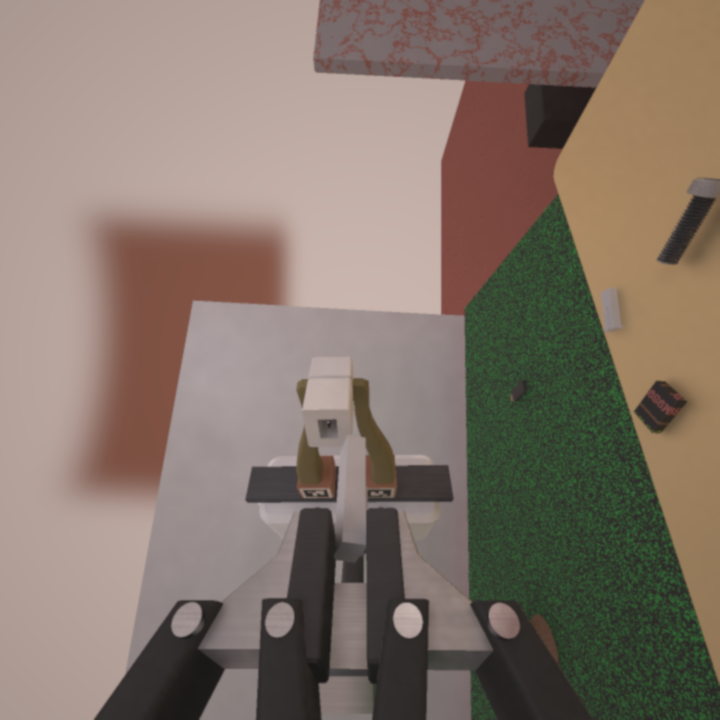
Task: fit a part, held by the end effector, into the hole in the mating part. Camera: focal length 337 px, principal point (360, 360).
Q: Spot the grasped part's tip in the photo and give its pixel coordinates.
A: (352, 443)
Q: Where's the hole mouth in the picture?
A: (328, 429)
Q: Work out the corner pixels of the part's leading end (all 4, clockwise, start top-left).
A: (347, 433), (365, 436), (356, 453), (340, 450)
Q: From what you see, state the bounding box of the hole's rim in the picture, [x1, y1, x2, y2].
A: [317, 419, 338, 438]
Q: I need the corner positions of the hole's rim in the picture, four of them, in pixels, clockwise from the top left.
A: (317, 419), (336, 419), (338, 438), (320, 438)
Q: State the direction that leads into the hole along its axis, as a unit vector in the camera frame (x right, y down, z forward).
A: [0.01, -0.62, 0.78]
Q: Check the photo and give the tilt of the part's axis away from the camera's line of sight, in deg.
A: 53°
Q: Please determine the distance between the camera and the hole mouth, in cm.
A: 9.7 cm
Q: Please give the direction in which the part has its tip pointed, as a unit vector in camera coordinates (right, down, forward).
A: [0.01, -0.62, 0.78]
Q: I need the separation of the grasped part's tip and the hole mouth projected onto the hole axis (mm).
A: 2.3 mm
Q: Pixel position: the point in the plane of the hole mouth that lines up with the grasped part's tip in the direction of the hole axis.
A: (352, 437)
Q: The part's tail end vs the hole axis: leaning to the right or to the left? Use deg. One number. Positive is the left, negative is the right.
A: 0
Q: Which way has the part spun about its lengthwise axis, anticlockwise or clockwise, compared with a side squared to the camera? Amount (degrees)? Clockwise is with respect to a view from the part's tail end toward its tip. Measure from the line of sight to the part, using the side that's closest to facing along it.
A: Clockwise, 15°
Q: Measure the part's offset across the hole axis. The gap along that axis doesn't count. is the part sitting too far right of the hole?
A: yes
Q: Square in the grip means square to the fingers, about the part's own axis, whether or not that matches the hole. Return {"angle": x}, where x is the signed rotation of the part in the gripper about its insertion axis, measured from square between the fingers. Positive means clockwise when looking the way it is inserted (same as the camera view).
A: {"angle": 19}
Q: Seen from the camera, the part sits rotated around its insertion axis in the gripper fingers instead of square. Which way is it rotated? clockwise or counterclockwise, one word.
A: clockwise
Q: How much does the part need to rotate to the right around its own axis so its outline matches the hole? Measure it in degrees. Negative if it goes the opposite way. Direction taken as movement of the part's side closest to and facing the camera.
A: -19
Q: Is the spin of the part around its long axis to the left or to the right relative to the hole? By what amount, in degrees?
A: Right, 19°
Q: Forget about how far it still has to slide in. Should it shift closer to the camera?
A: Yes
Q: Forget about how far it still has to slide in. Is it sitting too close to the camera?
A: No
